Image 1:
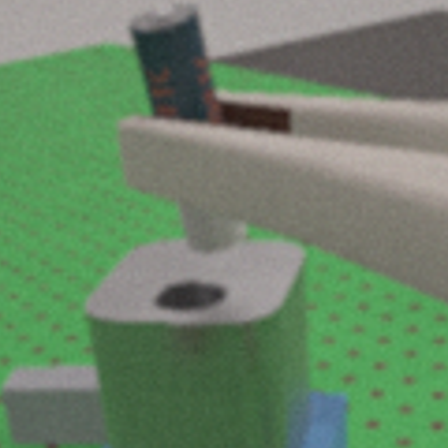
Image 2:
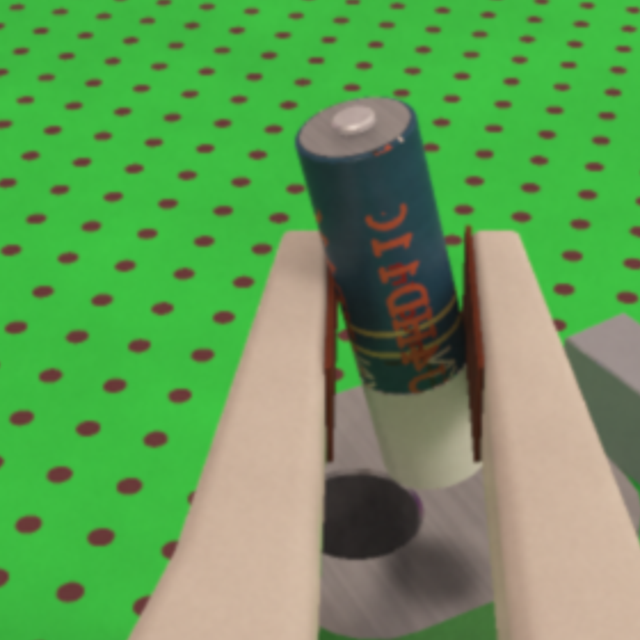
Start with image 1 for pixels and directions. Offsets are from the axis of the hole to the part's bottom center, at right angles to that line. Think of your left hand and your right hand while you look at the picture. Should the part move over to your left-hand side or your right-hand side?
It should move over to the left-hand side.

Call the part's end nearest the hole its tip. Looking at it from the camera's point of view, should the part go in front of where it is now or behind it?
front

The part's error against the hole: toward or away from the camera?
Away

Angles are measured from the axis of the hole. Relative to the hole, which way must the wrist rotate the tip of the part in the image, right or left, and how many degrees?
Left, 8 degrees

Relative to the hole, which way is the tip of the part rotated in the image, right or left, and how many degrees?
Right, 8 degrees

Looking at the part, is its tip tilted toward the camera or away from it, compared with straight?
away

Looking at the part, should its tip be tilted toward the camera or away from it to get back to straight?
toward
